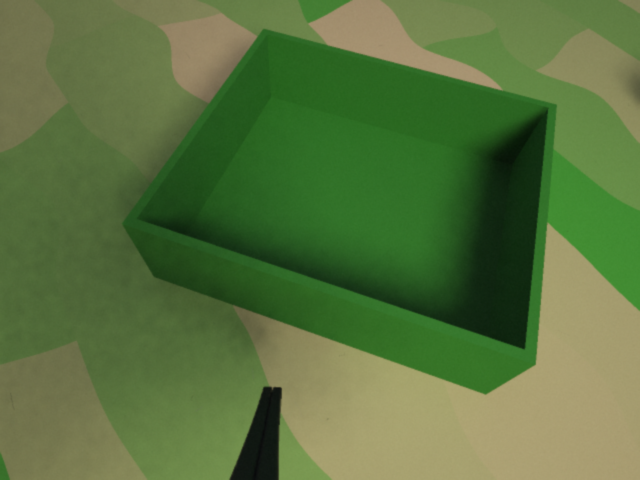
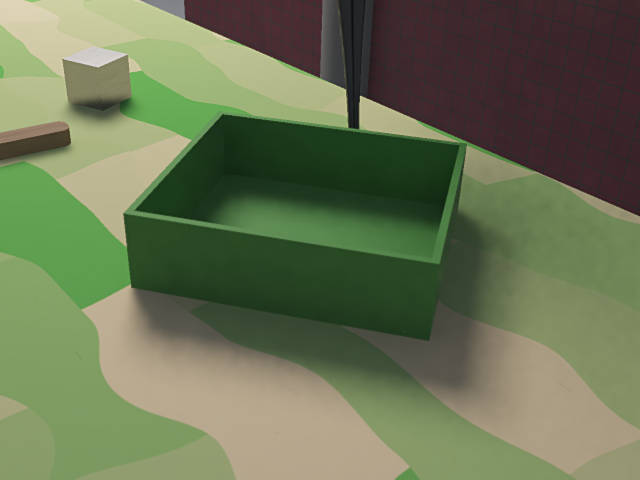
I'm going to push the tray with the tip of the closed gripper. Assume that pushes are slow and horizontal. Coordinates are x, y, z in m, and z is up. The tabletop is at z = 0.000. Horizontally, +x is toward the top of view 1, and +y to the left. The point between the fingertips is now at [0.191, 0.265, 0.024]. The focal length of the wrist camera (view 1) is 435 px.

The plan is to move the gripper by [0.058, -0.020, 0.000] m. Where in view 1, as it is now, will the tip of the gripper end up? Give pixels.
[326, 257]

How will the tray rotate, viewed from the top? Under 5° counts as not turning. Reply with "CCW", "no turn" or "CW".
no turn
